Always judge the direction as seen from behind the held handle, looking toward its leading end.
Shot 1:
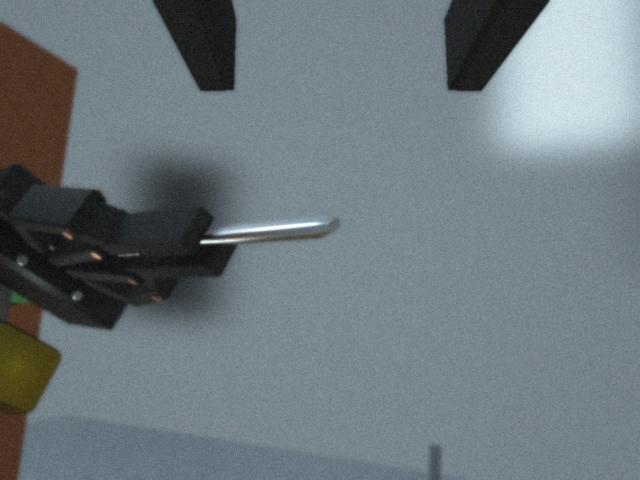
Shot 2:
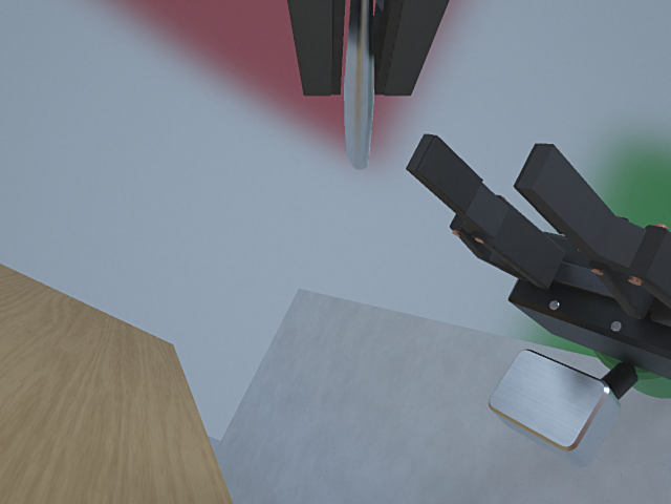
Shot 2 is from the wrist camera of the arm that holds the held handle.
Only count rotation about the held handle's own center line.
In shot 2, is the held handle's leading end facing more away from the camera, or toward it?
away
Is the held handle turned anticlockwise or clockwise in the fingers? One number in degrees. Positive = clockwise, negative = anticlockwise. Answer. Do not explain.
-26.0
